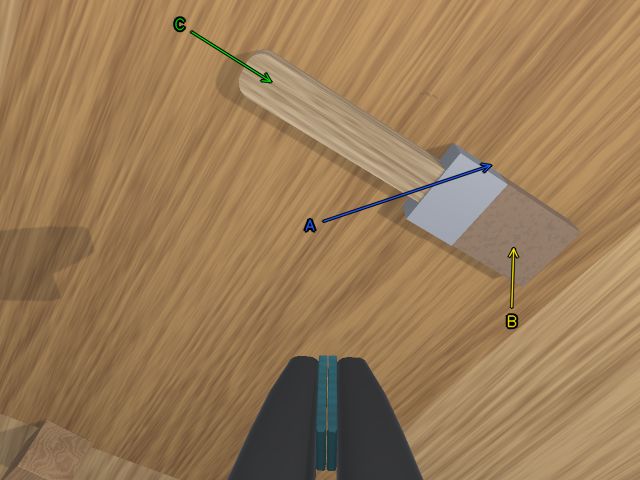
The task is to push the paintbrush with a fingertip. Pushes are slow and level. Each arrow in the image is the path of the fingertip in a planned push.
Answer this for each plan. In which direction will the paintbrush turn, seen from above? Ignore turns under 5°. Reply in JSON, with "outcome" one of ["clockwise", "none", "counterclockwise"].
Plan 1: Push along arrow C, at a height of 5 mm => {"outcome": "none"}
